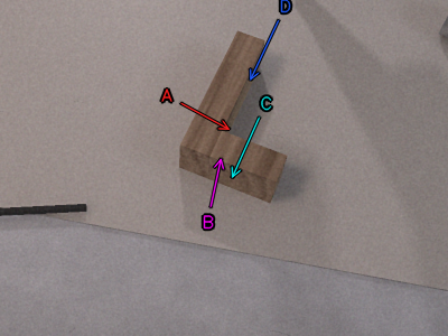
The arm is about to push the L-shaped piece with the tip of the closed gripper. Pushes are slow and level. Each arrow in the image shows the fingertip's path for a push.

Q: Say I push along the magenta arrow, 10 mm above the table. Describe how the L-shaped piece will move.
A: It slides along with almost no turn.
